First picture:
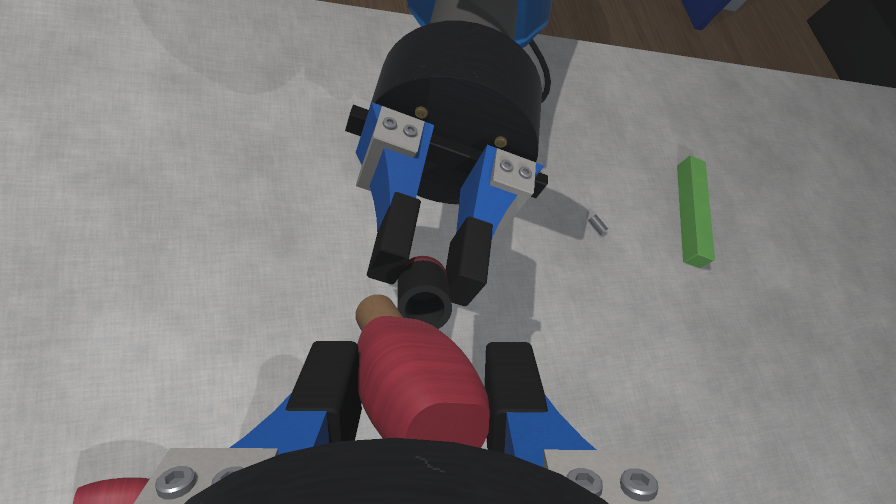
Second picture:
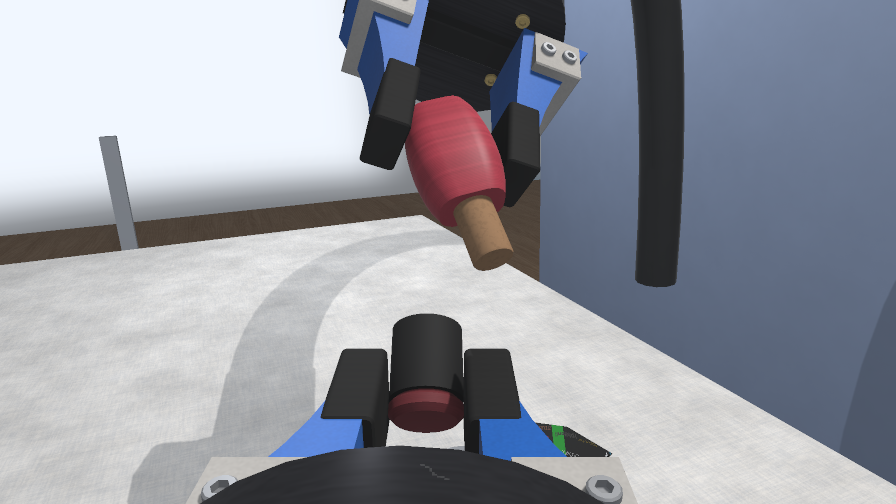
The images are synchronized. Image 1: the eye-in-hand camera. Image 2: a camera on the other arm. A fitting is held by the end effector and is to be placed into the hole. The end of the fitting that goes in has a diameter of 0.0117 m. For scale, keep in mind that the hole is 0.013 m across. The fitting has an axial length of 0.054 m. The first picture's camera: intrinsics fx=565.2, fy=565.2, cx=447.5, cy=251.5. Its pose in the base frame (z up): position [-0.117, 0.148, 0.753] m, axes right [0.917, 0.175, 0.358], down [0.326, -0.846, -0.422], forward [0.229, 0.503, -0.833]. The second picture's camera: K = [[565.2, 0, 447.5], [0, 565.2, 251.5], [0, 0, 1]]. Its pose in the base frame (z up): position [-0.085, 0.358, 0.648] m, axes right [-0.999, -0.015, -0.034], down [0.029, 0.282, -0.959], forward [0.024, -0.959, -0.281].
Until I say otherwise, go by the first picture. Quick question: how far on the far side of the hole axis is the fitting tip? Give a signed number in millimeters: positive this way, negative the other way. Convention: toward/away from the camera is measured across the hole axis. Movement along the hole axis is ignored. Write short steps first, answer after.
The first picture: tip at (374, 311), hole at (424, 309)
The second picture: tip at (493, 259), hole at (427, 330)
Let g be the gap along the axis, d the offset away from the first picture's camera, and s the offset to the right in the first picture
s ≈ -15.3 mm
In the first picture it looks -0.6 mm out along the axis: 0.51 g + 0.86 d + 0.07 s = -0.6
In the second picture it looks 19.2 mm out along the axis: 0.88 g - 0.45 d + 0.14 s = 19.2
Solving: g = 18.8 mm, d = -10.6 mm
Final answer: -10.6
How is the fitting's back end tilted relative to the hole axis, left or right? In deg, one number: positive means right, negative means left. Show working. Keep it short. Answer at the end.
Tip at (374, 311)
50 mm back along its center line: (440, 421)
If it were straight, that would be at (365, 434)
The difference has a component of 75.5 px right
At about 4.77 px/mm, that's 75.5 / 4.77 = 15.8 mm
Its back end leans asin(15.8 / 50) = 18° that way, so its tip points left
Final answer: +18
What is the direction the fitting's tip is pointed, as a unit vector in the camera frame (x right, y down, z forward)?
[-0.39, -0.38, 0.84]
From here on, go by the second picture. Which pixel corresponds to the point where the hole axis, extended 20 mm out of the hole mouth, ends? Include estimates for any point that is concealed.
(428, 267)
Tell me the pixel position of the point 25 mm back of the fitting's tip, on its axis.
(464, 188)
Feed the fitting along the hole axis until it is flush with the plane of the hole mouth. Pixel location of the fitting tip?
(498, 321)
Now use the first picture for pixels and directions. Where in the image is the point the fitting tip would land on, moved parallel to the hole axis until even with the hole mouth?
(376, 281)
